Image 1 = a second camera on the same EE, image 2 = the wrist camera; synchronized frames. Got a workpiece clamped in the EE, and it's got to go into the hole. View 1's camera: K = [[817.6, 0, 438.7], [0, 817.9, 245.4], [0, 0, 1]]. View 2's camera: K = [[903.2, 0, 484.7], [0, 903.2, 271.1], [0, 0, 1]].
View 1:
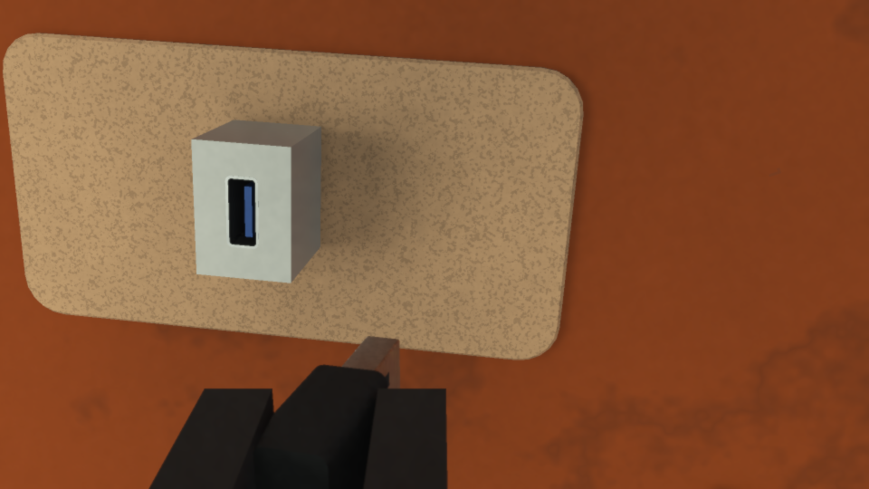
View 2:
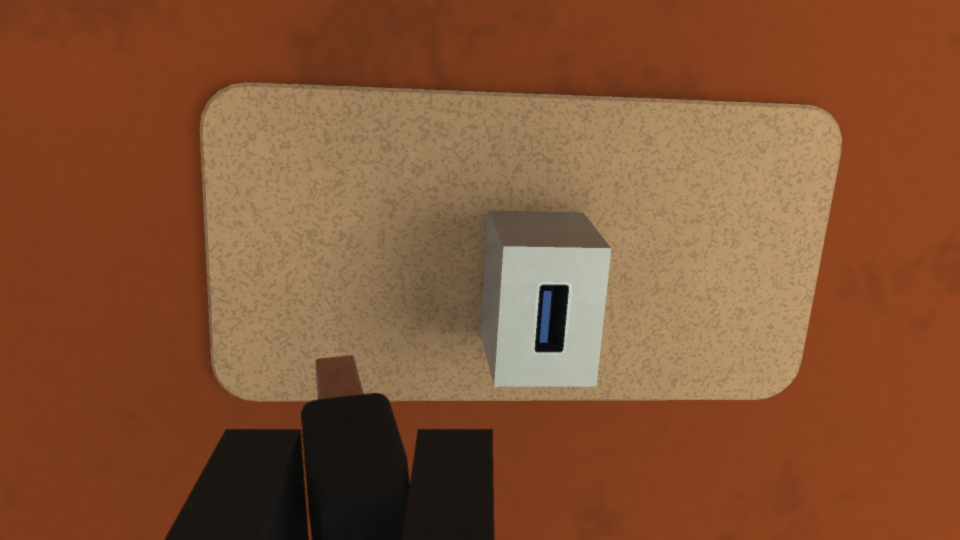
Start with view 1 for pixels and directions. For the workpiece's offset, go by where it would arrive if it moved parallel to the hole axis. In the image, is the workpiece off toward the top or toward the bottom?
Bottom

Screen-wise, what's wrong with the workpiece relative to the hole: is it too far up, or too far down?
It's too far down on the screen.

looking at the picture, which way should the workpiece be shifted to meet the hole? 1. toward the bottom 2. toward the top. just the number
2

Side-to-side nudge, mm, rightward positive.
-34 mm

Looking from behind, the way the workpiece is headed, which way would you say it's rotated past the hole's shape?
Counterclockwise.

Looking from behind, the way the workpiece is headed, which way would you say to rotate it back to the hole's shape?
Clockwise.

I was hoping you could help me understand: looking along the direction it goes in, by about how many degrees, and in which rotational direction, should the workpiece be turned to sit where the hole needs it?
3.2° clockwise

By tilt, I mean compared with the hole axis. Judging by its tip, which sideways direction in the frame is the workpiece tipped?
Right
